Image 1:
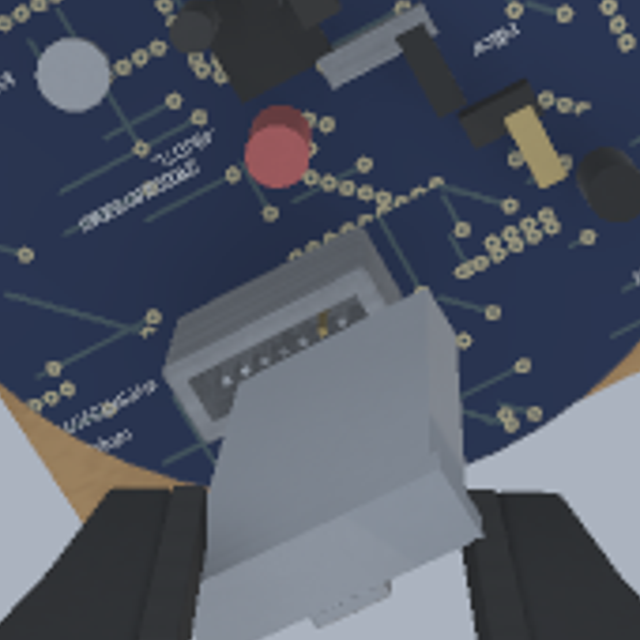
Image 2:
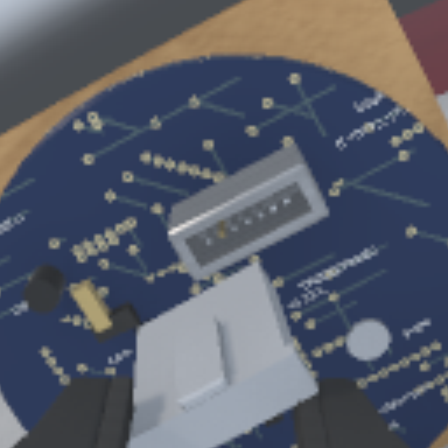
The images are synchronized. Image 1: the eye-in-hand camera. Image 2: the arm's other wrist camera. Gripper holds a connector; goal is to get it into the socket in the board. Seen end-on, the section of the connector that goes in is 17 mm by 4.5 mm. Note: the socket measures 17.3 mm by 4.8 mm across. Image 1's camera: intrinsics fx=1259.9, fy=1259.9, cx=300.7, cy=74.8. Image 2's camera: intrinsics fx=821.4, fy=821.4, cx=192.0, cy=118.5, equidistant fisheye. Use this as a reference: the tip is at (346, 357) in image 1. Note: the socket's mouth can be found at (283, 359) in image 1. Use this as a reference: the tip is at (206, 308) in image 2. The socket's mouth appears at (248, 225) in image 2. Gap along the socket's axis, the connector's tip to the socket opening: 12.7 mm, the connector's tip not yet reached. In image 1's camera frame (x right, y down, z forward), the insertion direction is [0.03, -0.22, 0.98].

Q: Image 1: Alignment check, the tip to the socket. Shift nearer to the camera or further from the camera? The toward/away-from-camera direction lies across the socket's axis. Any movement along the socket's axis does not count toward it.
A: Further

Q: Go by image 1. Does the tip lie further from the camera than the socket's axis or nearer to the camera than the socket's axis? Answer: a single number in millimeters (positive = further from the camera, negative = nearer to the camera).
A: -6.5

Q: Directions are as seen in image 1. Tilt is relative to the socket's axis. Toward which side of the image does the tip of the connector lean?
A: Right

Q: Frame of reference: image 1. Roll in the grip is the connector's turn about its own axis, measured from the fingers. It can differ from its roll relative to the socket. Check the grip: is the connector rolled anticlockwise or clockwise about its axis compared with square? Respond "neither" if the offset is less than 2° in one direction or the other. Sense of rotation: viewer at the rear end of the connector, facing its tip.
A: Anticlockwise

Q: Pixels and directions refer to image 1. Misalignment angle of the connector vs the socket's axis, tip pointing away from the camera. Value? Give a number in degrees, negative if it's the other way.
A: -2

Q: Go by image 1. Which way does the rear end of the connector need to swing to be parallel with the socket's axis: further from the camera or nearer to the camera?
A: Nearer

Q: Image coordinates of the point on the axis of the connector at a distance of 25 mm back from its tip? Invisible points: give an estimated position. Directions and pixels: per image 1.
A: (323, 555)

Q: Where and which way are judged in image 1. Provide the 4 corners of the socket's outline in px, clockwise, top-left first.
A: (186, 379), (355, 294), (381, 338), (213, 422)

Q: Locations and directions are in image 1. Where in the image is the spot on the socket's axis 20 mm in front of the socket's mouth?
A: (272, 478)

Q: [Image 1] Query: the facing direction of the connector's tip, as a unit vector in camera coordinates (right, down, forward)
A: [0.09, -0.25, 0.96]

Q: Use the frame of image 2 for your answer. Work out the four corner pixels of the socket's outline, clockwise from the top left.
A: (183, 239), (297, 181), (313, 210), (200, 268)

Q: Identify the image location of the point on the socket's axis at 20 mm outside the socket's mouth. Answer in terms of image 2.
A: (254, 286)

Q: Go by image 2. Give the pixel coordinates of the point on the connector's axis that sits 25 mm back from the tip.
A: (219, 412)

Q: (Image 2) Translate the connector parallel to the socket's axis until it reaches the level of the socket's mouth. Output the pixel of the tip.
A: (207, 268)

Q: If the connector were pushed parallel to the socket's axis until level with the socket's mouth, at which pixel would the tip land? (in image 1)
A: (344, 294)
